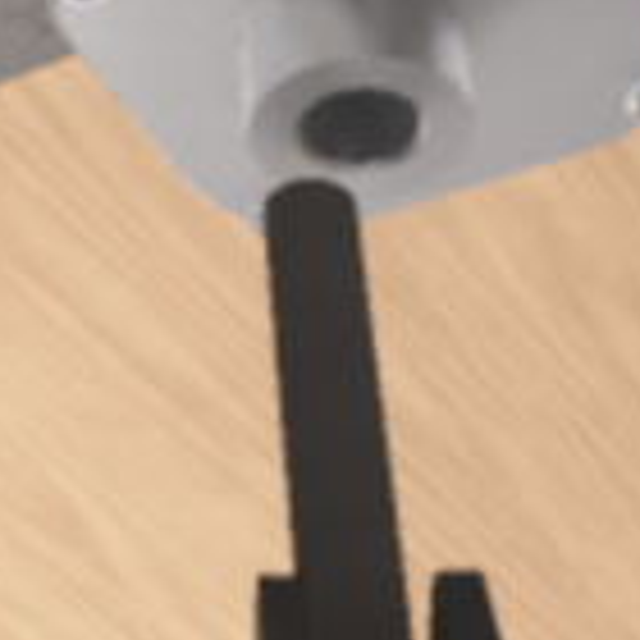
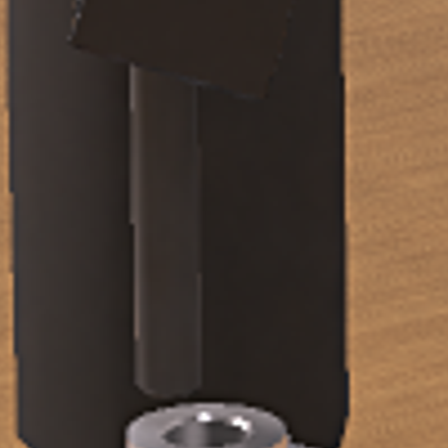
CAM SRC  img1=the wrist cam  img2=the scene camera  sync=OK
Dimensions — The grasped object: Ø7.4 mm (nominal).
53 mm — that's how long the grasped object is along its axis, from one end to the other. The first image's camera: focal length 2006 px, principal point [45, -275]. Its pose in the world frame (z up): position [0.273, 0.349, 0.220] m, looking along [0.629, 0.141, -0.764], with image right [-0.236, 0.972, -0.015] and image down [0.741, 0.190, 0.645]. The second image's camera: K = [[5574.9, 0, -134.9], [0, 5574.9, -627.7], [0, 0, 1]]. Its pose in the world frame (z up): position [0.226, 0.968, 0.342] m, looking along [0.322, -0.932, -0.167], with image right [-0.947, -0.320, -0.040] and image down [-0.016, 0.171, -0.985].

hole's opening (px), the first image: [360, 131]
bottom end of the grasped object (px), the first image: [308, 202]
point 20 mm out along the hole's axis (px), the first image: [391, 360]
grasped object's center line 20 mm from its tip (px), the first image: [334, 437]
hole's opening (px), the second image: [206, 431]
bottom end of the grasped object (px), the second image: [169, 388]
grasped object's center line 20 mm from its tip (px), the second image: [166, 216]
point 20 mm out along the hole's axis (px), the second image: [201, 258]
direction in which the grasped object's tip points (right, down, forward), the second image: [0.03, 0.99, 0.17]
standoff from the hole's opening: 3.6 mm
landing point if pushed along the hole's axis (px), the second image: [170, 419]
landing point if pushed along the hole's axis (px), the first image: [304, 163]
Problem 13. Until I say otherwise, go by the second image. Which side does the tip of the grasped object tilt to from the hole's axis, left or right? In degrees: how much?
1 degree left
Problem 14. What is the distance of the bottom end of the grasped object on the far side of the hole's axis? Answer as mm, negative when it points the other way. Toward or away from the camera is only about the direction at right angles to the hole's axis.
+4.1
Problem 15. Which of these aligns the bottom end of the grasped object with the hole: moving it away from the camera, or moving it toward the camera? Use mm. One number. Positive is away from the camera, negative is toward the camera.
-4.1
